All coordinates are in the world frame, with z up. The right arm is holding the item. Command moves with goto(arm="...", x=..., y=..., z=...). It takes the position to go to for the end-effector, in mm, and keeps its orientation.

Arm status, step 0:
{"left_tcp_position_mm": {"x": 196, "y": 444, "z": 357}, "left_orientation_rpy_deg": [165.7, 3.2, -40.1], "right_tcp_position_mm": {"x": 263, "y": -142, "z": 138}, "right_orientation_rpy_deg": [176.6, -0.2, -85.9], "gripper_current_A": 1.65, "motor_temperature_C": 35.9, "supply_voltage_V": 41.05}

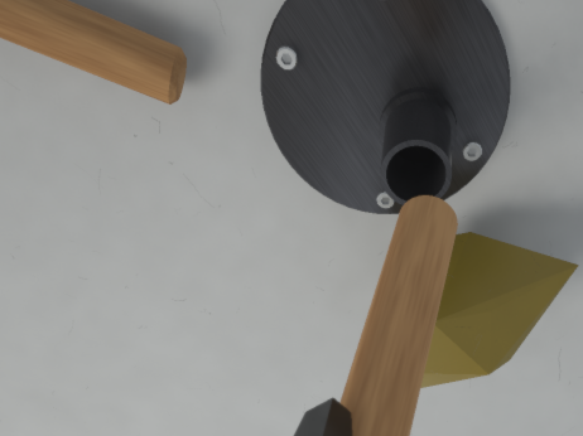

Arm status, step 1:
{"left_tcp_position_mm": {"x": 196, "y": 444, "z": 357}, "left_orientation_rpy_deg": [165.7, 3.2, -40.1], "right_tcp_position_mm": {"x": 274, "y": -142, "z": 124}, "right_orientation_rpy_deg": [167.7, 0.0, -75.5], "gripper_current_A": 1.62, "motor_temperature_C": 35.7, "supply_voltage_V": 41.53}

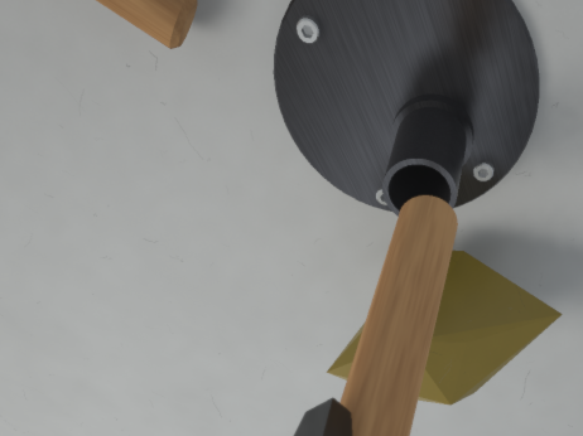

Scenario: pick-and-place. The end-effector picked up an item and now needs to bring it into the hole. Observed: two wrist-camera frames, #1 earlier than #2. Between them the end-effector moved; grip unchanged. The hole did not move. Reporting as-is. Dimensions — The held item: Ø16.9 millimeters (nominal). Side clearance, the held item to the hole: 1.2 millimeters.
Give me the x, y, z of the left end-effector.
{"x": 196, "y": 444, "z": 357}

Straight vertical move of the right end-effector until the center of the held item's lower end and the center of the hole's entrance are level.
goto(arm="right", x=274, y=-142, z=108)

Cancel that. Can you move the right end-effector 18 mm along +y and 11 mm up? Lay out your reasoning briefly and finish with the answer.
Now at {"x": 274, "y": -142, "z": 124}
Move by {"x": 0, "y": 18, "z": 11}
x: 274 + 0 = 274
y: -142 + 18 = -124
z: 124 + 11 = 135
So: goto(arm="right", x=274, y=-124, z=135)

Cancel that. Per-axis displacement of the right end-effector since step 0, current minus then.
{"x": 11, "y": 0, "z": -14}

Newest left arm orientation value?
[165.7, 3.2, -40.1]
